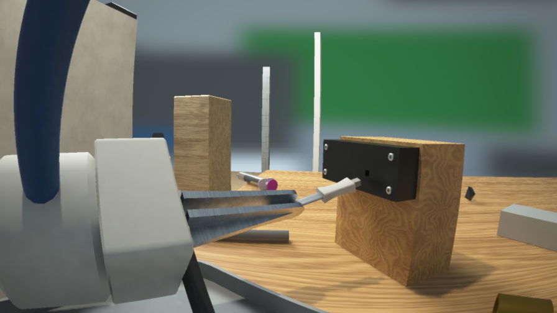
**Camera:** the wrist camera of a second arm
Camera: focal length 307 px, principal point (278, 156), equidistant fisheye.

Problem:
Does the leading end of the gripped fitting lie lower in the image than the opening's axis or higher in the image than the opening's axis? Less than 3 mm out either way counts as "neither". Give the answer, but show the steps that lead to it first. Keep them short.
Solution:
Tip at (359, 181), opening at (367, 173)
Gap along the axis ≈ 4.5 mm
Pushed straight in, it lands at (365, 181)
Its miss has a component of 7.7 px toward the bottom of the picture
Scale that way ≈ 1.65 px/mm
Offset = 7.7 / 1.65 = 4.7 mm
Answer: Lower

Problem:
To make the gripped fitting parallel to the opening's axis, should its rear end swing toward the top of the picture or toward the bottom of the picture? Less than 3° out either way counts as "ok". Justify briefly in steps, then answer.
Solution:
Tip at (359, 181)
30 mm back along its center line: (314, 197)
If it were straight, that would be at (315, 185)
The difference has a component of 12.8 px toward the bottom of the picture
At about 1.78 px/mm, that's 12.8 / 1.78 = 7.2 mm
Its rear end leans asin(7.2 / 30) = 14° that way, so its tip points toward the top of the picture
Answer: Up

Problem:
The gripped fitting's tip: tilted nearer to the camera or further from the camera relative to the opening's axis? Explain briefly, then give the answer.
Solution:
Tip at (359, 181)
30 mm back along its center line: (314, 197)
If it were straight, that would be at (315, 185)
The difference has a component of 3.1 px further from the camera
At about 0.84 px/mm, that's 3.1 / 0.84 = 3.7 mm
Its rear end leans asin(3.7 / 30) = 7° that way, so its tip points nearer to the camera
Answer: Nearer
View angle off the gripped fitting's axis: 62°
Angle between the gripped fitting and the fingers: 23°
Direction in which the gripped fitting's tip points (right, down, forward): [0.93, -0.27, 0.26]
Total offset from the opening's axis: 5.4 mm
